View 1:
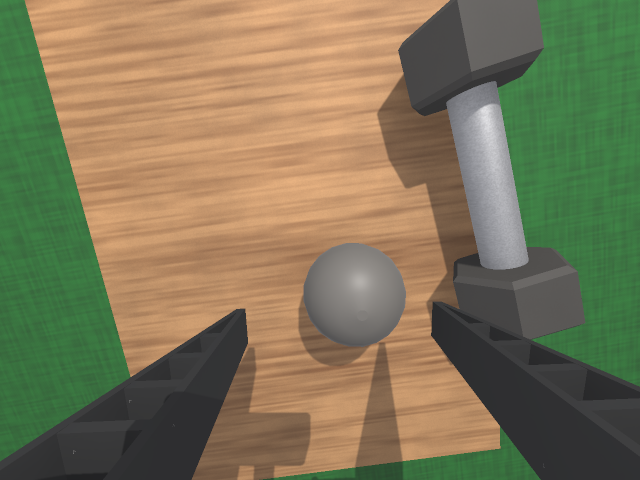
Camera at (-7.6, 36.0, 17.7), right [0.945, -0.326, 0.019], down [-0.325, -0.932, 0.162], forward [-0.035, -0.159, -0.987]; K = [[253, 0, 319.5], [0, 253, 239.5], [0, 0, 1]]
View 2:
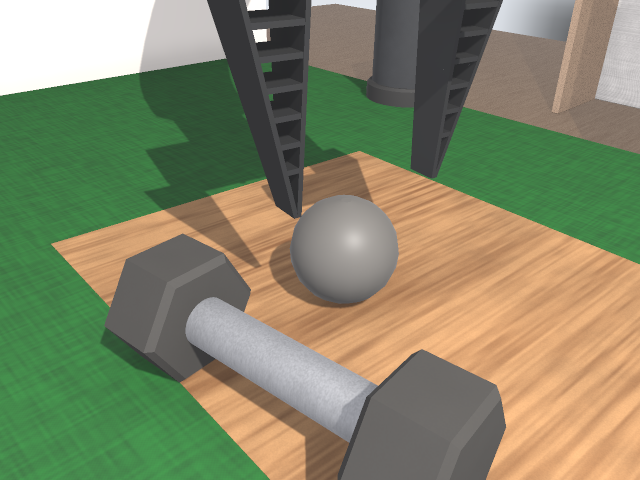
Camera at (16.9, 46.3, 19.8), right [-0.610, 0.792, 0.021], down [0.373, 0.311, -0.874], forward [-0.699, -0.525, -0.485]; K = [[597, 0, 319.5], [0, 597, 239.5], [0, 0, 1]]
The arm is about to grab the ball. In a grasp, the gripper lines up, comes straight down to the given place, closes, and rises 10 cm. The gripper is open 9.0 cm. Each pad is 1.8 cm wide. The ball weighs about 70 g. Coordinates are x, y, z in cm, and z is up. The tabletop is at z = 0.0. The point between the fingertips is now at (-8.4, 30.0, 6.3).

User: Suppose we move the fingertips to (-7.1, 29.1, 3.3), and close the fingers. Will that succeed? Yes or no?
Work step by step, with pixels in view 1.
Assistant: Open fingertips: (286, 307) and (434, 302)
Their height above the table: 3.3 cm
Way in: clear.
The fingers overlap it by 2.8 cm from their tips.
Width at the pads: 6.0 cm
Once gripped, the pads press on it about 10° from head-on.
Weight: about 70 g
Center of mass: (353, 292), 0.7 cm horizontally from the middle of where it's gripped
The pads can hold that.
Answer: Yes
